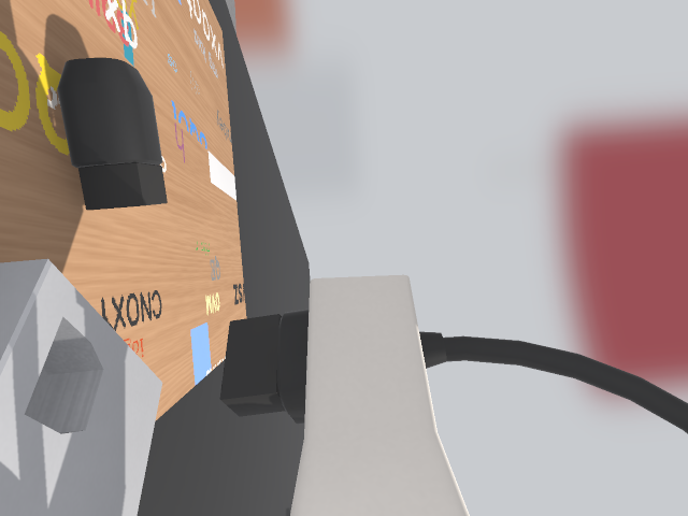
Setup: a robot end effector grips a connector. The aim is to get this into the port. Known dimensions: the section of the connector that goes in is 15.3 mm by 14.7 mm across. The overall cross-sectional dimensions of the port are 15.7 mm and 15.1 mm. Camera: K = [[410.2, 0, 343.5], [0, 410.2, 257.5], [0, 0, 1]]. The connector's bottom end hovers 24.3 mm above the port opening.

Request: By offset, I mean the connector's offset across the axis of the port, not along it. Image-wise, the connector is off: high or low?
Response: Low

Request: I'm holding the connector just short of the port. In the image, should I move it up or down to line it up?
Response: up

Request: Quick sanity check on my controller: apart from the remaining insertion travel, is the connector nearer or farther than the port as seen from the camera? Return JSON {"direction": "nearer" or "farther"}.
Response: {"direction": "farther"}

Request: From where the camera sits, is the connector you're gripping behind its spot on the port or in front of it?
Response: Behind

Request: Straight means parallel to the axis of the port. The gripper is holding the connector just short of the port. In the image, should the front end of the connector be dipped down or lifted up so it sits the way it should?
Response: up

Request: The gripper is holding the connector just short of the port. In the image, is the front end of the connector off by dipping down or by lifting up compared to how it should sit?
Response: down

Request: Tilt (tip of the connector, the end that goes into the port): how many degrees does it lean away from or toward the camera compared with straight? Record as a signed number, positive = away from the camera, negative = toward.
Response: 8°

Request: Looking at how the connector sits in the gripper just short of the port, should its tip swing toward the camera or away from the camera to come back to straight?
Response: Its tip should swing 8° toward the camera.
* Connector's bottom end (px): (239, 374)
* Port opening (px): (72, 381)
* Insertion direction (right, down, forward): [-1.00, 0.09, -0.04]
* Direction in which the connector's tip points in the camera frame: [-0.98, 0.15, 0.08]
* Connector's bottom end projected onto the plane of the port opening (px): (111, 387)
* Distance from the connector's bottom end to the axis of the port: 12 mm
